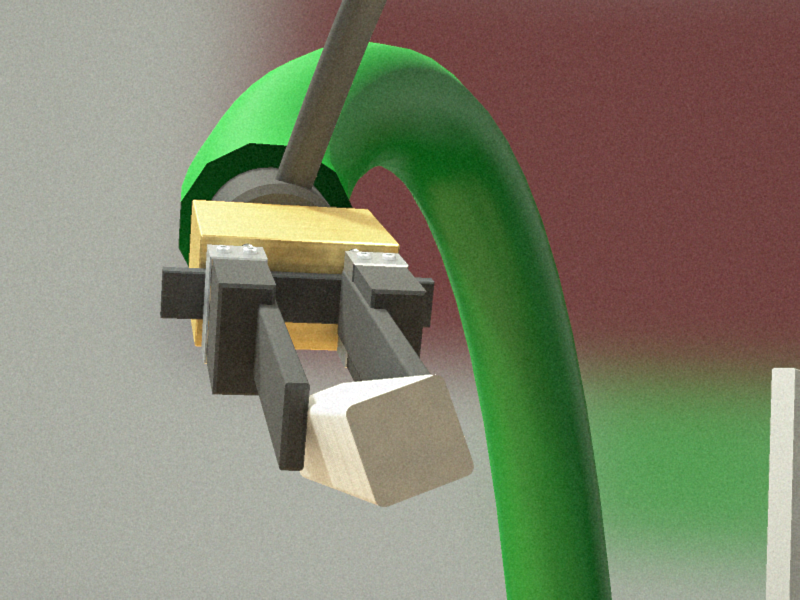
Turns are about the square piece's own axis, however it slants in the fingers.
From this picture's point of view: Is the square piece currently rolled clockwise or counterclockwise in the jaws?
Counterclockwise

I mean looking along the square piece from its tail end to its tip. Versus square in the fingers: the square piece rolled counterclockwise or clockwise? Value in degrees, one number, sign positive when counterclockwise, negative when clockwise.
-21

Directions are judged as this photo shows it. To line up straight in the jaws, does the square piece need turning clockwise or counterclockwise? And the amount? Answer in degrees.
Clockwise, 21°

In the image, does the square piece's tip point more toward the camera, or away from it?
Toward

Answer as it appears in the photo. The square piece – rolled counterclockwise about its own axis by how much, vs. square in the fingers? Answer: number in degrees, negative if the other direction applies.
+21
